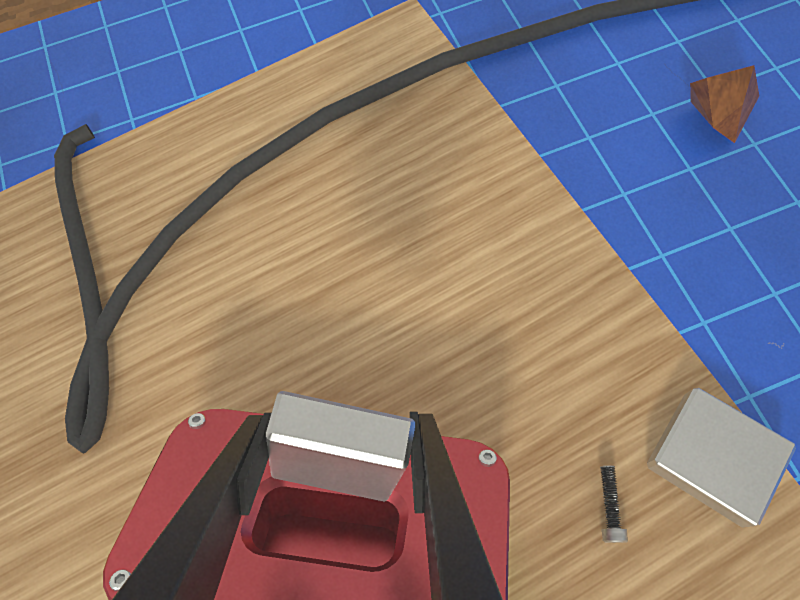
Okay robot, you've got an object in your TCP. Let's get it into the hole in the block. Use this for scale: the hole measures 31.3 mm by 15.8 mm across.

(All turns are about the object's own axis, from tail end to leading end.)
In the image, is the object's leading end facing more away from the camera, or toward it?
Away
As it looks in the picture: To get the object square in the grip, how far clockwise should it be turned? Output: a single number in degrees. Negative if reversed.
-11
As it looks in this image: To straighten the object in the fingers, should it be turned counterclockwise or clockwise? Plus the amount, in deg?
11° counterclockwise
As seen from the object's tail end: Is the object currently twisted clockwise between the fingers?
Yes
